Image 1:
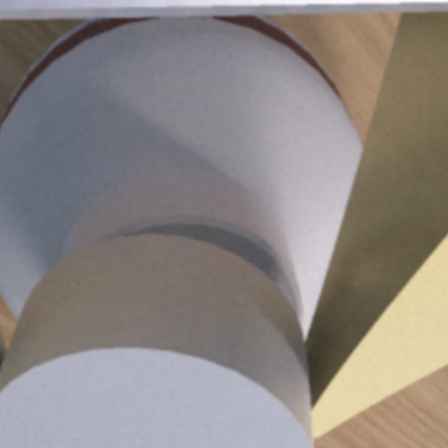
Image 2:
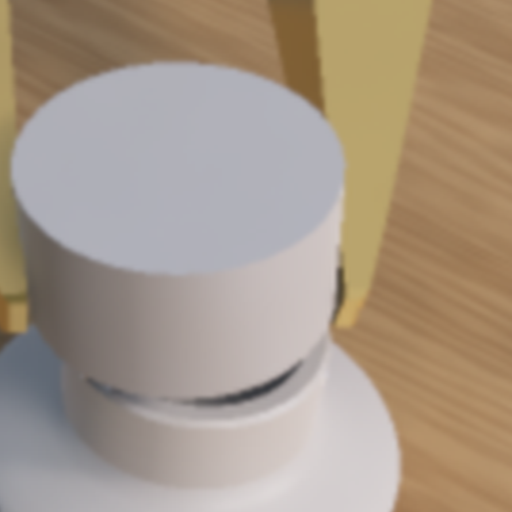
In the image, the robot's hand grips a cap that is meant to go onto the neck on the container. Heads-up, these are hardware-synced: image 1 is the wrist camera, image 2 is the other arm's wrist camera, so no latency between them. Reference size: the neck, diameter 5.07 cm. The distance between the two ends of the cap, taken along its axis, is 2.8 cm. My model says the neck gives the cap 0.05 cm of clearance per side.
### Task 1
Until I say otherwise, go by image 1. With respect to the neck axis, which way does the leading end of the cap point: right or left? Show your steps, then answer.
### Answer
Leading end at [159, 367]
20 mm back along its center line: [149, 443]
If it were straight, that would be at [160, 443]
The difference has a component of 11.0 px left
At about 5.67 px/mm, that's 11.0 / 5.67 = 1.9 mm
Its back end leans asin(1.9 / 20) = 5° that way, so its leading end points right
So: Right
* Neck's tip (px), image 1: [177, 336]
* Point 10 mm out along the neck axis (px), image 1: [179, 369]
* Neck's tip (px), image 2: [199, 326]
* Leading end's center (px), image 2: [182, 289]
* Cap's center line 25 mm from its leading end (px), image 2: [179, 178]
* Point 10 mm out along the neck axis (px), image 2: [203, 286]
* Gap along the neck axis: 9.5 mm
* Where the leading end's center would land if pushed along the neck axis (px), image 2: [178, 327]
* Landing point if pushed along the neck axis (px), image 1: [158, 336]
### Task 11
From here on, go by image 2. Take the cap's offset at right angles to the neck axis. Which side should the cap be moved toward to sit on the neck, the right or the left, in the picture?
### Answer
right
